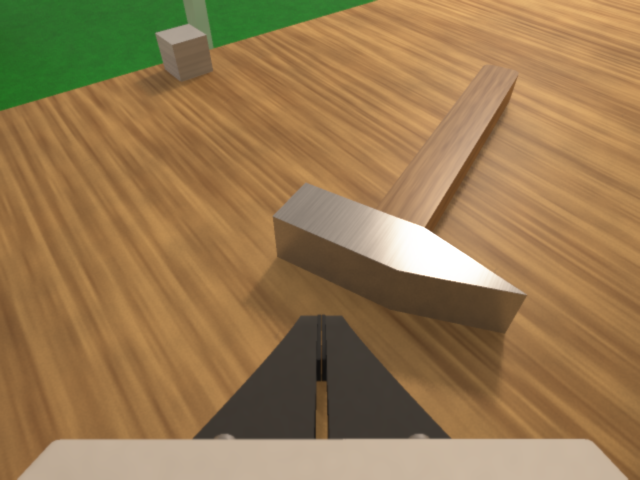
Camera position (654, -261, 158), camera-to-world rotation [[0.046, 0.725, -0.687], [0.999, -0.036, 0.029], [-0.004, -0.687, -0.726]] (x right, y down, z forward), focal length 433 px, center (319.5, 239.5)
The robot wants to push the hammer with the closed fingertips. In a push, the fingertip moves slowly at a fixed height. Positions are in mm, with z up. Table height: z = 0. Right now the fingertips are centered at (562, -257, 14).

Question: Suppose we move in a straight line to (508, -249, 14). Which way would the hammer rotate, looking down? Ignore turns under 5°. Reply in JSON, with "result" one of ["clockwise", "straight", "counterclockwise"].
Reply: {"result": "clockwise"}
